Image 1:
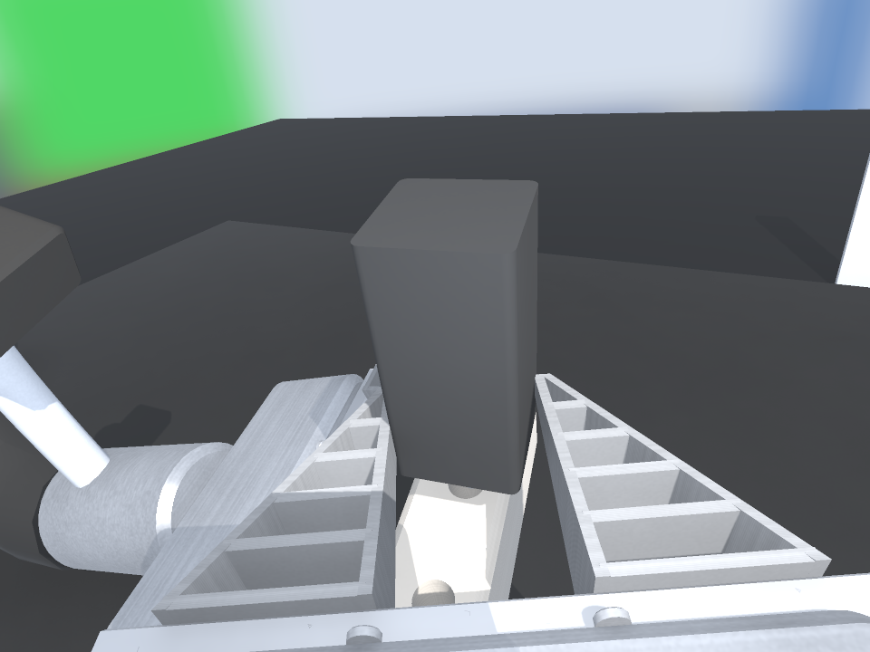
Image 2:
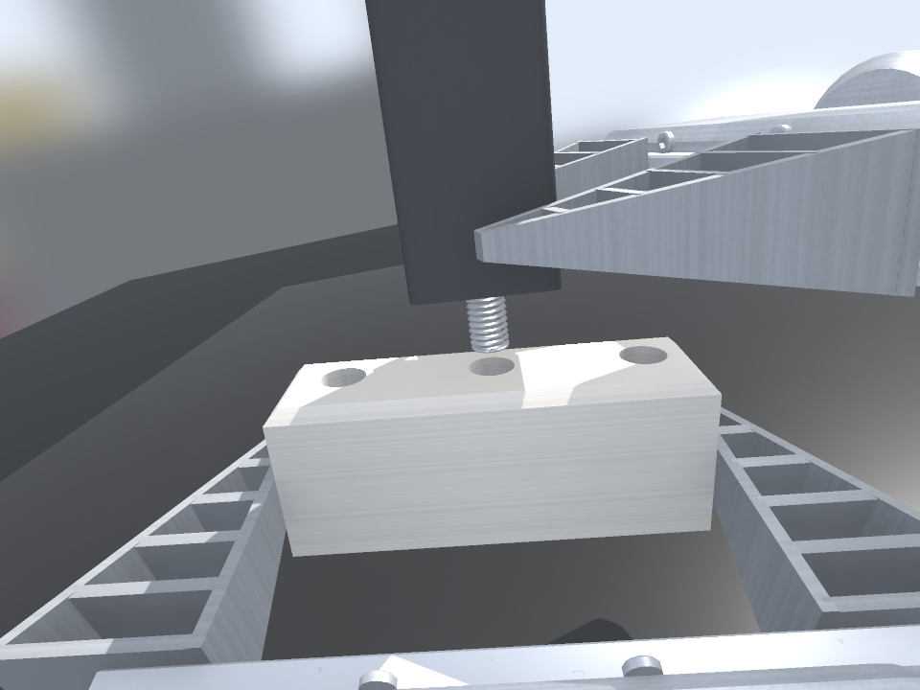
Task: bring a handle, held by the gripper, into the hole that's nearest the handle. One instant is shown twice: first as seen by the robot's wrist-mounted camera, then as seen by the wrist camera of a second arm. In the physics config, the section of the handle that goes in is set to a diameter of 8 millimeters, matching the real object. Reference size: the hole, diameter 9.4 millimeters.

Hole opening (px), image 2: (491, 366)
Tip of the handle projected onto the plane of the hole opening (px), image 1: (475, 484)
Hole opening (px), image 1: (466, 482)
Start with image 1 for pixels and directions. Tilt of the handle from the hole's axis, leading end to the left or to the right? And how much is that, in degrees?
2.1 degrees left
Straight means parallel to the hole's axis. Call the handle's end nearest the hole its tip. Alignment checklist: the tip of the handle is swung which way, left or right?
left
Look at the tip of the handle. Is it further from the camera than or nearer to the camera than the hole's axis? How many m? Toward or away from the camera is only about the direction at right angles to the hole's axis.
0.0009 m nearer
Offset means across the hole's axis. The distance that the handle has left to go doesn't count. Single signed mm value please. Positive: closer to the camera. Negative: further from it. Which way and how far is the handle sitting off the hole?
0.9
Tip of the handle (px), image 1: (473, 476)
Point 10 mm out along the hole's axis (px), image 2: (488, 319)
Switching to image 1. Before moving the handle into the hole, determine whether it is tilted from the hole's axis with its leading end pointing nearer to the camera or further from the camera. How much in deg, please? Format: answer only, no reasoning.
1.0 degrees nearer
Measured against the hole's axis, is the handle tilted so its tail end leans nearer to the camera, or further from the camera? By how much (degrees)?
1.0 degrees further
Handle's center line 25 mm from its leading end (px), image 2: (477, 223)
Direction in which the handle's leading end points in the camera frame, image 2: [0.11, 0.94, 0.34]
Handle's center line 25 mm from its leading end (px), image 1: (467, 404)
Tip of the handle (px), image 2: (490, 346)
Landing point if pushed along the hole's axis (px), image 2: (491, 361)
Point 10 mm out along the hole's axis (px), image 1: (462, 457)
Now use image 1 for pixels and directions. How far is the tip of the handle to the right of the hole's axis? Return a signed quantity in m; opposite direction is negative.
0.0021
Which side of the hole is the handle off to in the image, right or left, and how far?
Right, 2.1 mm
